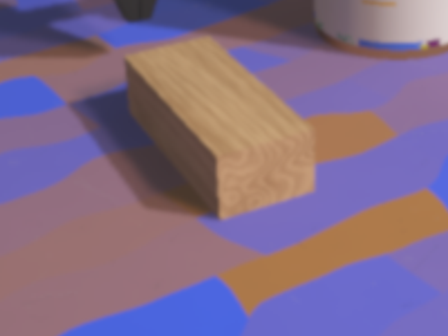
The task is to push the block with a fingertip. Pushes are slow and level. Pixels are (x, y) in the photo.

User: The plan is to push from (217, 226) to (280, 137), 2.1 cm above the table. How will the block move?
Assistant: It slides, and turns counterclockwise by about 10° (seen from above).
